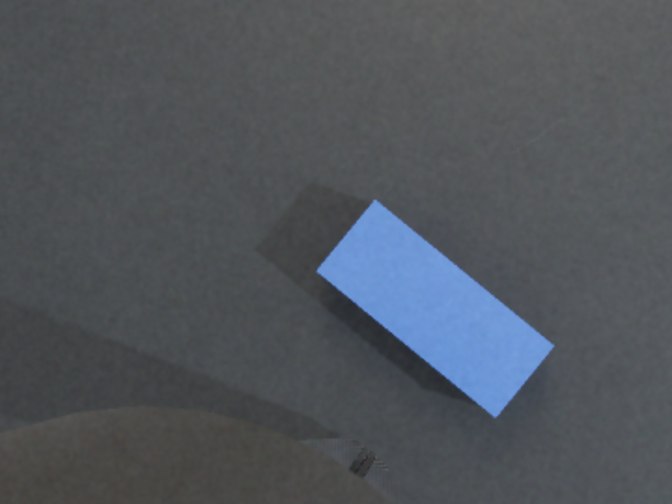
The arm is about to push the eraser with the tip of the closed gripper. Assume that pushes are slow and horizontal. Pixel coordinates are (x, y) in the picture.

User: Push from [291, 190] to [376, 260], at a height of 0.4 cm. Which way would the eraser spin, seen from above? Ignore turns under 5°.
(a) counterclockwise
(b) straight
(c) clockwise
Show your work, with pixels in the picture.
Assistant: In the picture, it goes mostly right.
The center of mass is at [436, 308].
The push's line passes through the center of mass.
Pushing right, through the center of mass, slides it with almost no turn.
Answer: b
